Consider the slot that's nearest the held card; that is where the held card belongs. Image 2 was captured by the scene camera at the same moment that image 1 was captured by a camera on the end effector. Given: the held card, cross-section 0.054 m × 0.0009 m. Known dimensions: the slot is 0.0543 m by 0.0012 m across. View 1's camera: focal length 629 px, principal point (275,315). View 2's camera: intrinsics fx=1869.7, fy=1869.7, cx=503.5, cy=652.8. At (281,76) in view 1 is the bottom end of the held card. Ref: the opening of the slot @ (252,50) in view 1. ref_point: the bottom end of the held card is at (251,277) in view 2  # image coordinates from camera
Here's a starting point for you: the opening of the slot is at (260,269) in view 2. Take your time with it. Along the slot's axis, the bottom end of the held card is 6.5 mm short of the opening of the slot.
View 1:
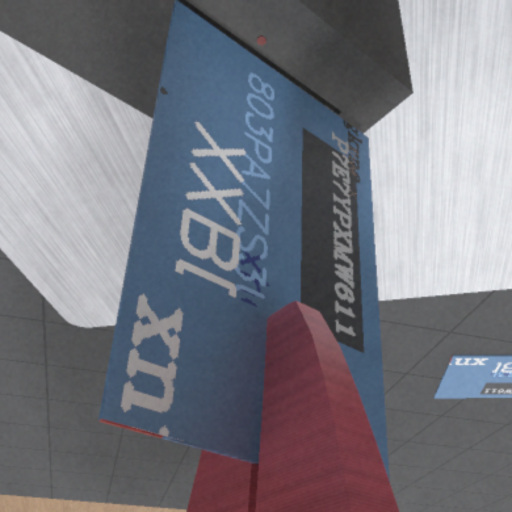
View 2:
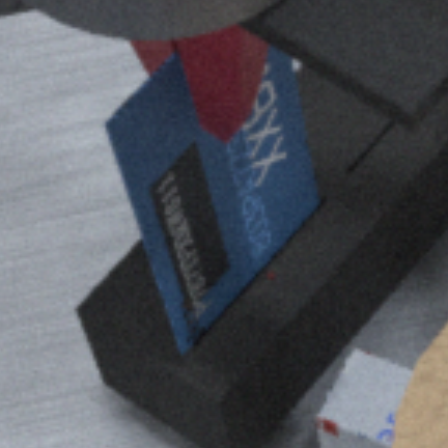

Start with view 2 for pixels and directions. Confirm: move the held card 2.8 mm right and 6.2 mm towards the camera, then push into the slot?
No. That move goes the wrong way. Shift the held card 2.8 mm right and 6.2 mm away from the camera. Then push it straight in.
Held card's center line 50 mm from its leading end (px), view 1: (274,266)
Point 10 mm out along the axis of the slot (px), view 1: (250,80)
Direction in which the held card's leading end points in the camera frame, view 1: [0.03, -0.86, 0.50]
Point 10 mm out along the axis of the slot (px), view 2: (256,247)
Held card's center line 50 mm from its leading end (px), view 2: (218,148)
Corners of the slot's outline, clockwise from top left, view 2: (321,198), (325,200), (198,343), (194,341)
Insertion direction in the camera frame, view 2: [0.00, 0.37, 0.93]
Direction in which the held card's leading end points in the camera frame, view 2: [0.02, 0.39, 0.92]
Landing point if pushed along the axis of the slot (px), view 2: (254,292)
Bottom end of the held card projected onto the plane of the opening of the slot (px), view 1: (281,57)

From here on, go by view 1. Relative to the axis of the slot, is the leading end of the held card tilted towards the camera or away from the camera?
Towards

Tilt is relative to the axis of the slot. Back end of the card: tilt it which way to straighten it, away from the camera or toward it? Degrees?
Toward the camera, 2°
